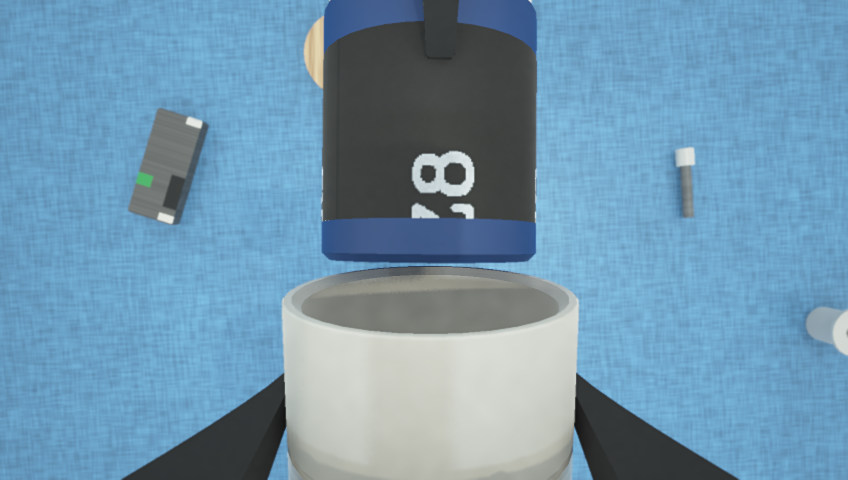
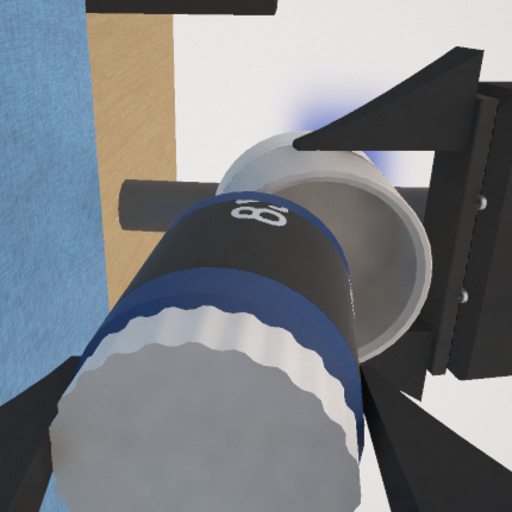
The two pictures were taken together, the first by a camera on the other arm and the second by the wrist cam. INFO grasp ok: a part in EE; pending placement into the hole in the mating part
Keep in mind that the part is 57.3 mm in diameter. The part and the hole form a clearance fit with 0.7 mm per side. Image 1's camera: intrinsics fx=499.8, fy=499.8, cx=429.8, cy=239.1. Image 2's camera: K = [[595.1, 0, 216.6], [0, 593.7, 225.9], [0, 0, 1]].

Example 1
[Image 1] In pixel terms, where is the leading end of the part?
(428, 259)

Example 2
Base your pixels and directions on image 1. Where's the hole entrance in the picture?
(430, 291)

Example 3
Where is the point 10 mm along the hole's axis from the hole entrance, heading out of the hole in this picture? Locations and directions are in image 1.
(430, 249)

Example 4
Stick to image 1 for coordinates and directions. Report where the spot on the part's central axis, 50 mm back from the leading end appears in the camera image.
(429, 77)

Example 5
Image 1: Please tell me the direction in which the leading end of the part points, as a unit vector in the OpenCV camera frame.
[-0.01, 1.00, -0.01]

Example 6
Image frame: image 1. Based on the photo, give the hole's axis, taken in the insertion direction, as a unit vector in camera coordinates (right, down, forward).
[0.00, 0.99, 0.13]

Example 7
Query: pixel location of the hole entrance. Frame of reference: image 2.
(318, 277)

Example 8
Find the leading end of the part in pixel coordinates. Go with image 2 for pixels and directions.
(250, 283)

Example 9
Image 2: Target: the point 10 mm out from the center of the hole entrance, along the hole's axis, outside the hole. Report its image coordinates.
(323, 293)

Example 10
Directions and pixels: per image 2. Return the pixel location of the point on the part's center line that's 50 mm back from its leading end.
(223, 384)

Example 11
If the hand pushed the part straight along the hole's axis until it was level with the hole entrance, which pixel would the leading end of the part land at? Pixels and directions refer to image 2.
(249, 277)

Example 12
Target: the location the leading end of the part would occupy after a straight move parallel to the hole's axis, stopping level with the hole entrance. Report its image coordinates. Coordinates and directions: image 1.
(428, 274)

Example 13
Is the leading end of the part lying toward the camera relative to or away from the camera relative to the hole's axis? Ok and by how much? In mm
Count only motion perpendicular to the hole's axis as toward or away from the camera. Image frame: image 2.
Toward, 4 mm

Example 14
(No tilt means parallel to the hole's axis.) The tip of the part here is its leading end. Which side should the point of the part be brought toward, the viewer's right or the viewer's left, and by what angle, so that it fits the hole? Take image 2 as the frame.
The viewer's left, 8°

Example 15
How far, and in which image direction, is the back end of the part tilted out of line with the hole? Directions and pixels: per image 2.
8° to the left

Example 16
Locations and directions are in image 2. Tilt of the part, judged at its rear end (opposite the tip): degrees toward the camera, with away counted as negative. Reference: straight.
2°
